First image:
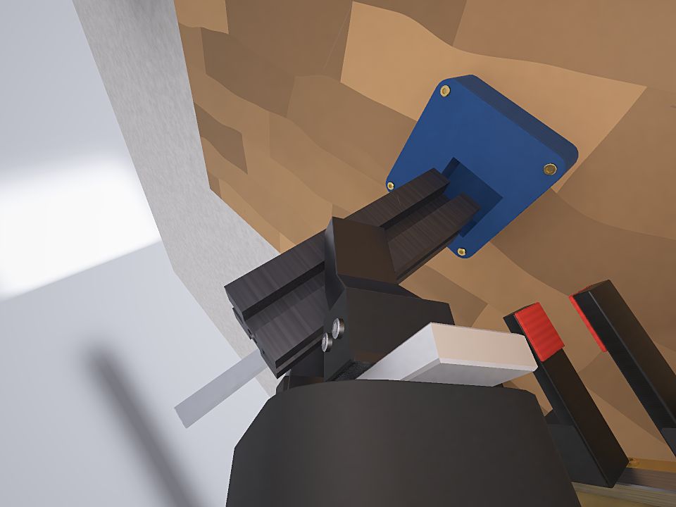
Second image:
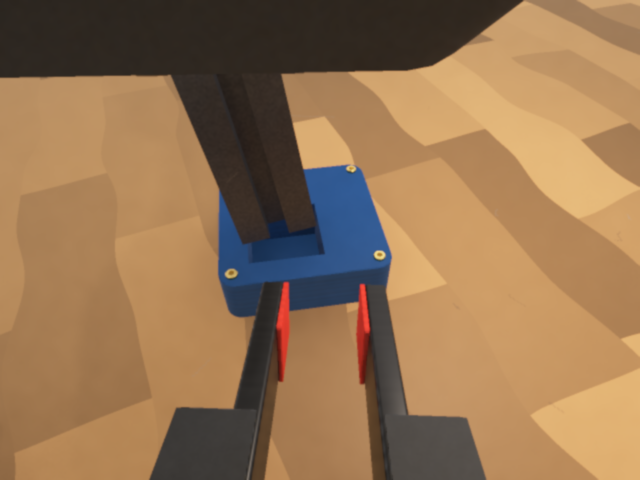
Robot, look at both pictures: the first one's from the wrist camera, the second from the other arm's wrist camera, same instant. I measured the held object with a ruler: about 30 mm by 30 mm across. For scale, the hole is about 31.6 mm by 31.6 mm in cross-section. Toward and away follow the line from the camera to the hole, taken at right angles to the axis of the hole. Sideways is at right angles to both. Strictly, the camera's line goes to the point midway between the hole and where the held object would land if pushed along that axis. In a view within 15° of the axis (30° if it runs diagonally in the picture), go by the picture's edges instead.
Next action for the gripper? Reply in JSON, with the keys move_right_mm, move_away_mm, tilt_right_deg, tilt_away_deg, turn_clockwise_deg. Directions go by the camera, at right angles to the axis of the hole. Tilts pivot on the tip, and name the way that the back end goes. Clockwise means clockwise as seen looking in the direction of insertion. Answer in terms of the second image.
{"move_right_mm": 2.5, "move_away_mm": -1.7, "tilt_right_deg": 8, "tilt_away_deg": -2, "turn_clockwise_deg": 3}
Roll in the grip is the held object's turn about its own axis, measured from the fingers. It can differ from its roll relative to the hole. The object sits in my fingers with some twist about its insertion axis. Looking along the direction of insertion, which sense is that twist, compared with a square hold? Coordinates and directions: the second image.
Counterclockwise
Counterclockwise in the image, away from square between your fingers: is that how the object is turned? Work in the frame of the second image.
Yes
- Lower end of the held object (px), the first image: (442, 207)
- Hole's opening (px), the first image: (458, 199)
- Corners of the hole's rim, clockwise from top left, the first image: (453, 156), (503, 197), (462, 237), (421, 200)
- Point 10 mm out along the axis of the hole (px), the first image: (449, 205)
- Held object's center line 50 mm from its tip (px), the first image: (375, 253)
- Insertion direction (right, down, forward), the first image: [0.71, -0.42, 0.57]
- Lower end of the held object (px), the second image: (275, 211)
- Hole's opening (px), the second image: (283, 231)
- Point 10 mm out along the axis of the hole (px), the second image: (281, 214)
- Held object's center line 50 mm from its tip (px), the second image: (240, 101)
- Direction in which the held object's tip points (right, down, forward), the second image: [0.16, 0.67, 0.72]
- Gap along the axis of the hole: 11 mm
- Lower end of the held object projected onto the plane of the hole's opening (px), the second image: (277, 229)
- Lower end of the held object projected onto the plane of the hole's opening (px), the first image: (453, 200)
